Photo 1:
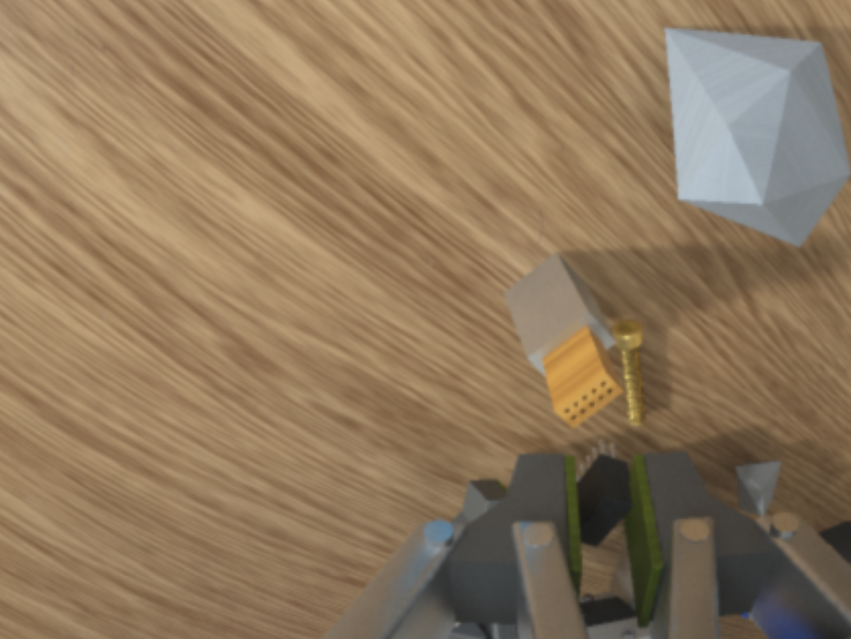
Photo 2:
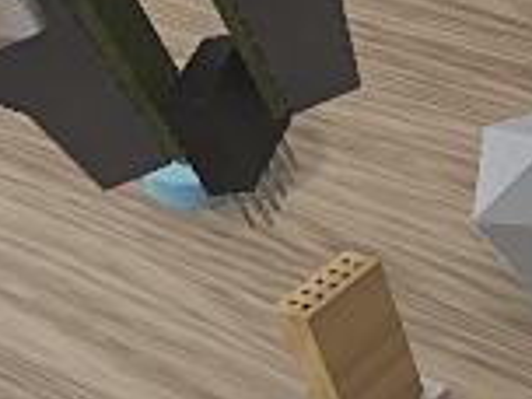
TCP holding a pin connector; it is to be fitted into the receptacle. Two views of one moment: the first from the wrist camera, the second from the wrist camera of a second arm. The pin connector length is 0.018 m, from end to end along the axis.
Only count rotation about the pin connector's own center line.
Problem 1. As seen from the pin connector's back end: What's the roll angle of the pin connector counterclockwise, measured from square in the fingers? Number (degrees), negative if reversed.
-25
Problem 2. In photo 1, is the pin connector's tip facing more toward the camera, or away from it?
away
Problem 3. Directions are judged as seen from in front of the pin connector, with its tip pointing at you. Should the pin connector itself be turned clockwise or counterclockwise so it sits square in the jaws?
clockwise
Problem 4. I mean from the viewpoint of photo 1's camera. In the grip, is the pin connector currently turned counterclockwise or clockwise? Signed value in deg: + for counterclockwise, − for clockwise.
-25
